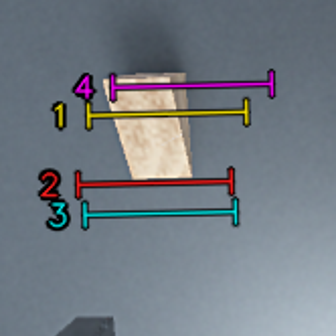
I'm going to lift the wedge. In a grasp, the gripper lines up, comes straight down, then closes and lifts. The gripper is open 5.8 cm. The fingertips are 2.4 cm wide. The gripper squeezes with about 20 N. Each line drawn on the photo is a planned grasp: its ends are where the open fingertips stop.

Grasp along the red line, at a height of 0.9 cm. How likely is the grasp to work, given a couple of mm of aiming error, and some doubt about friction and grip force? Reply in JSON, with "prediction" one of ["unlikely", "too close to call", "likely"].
{"prediction": "likely"}
